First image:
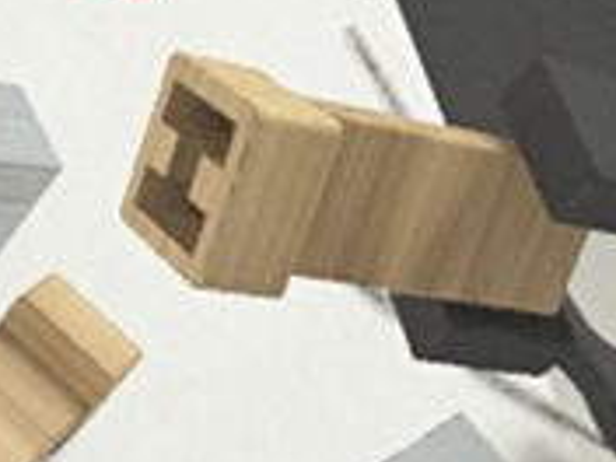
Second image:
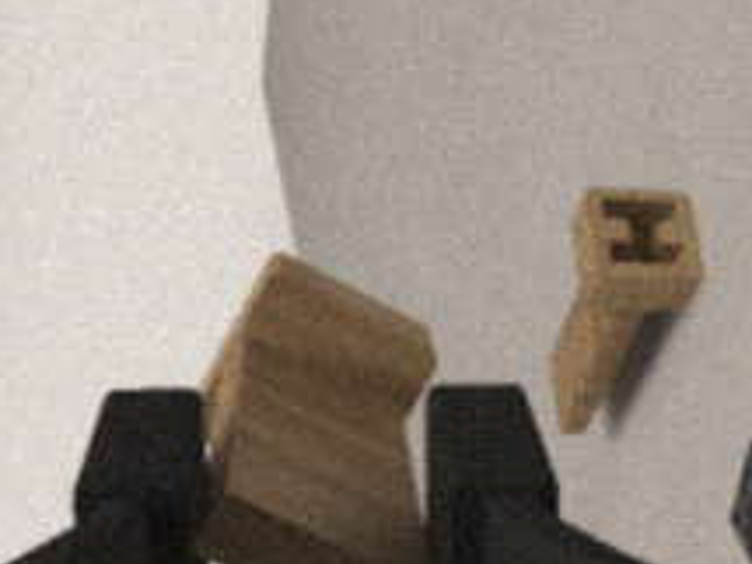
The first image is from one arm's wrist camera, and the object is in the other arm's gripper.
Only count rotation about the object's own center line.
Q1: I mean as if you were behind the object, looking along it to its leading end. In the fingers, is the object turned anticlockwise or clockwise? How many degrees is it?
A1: 29 degrees clockwise
